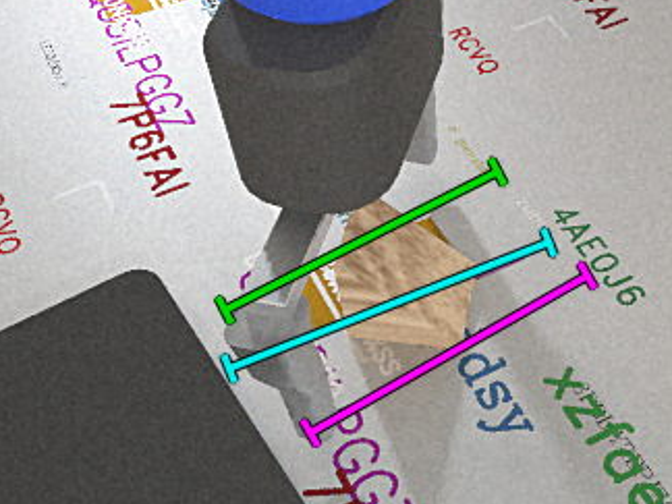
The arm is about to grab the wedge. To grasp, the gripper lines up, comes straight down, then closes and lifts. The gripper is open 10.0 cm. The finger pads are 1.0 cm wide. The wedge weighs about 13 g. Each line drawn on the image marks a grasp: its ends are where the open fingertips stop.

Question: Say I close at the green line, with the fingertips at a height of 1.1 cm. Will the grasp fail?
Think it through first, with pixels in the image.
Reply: Open fingertips: [224, 310] and [497, 171]
Way in: clear.
The fingers overlap it by 2.2 cm from their tips.
They meet a corner or a slope.
That's too steep for friction to hold.
Answer: Yes
